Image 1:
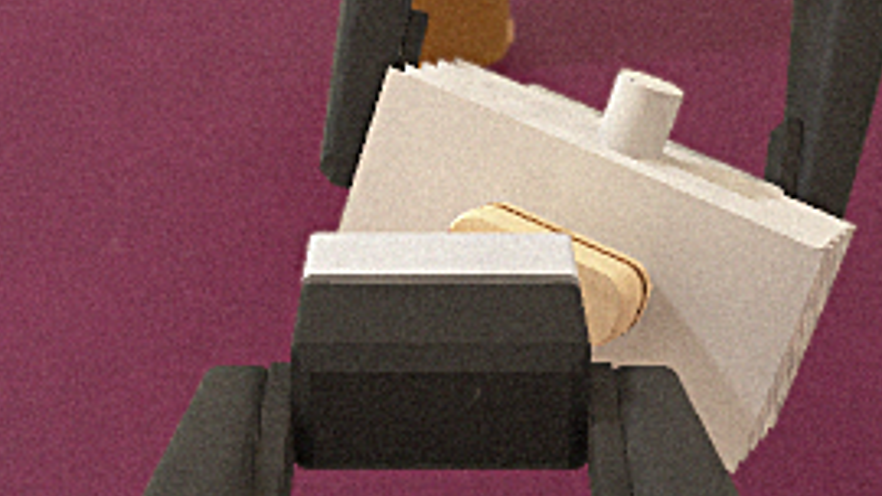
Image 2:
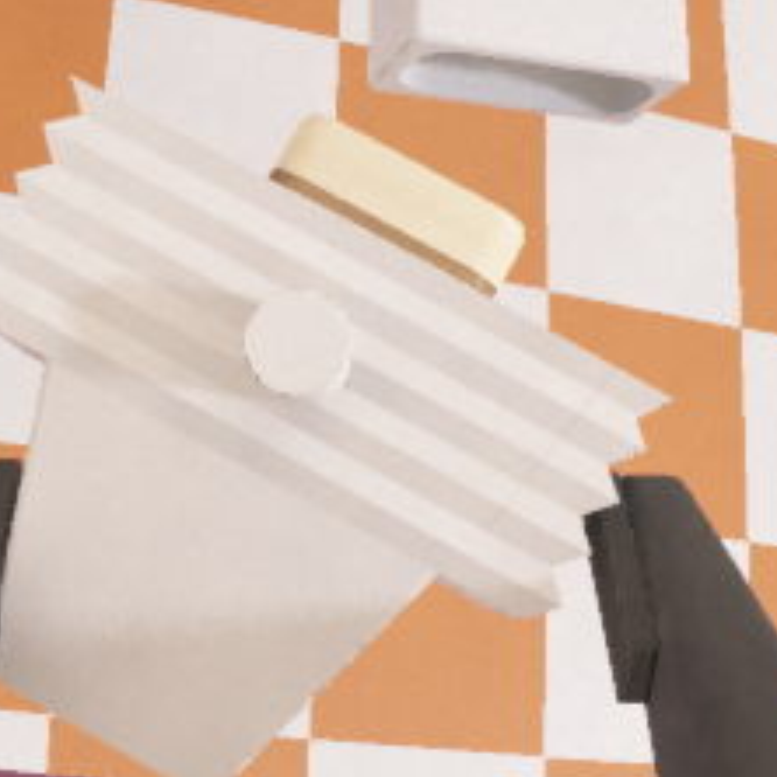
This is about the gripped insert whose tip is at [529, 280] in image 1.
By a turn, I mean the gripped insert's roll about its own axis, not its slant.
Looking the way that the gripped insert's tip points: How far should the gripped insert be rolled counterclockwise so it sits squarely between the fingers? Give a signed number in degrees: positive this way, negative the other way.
-2

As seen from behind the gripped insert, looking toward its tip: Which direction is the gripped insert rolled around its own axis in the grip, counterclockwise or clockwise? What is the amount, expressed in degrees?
counterclockwise, 2 degrees
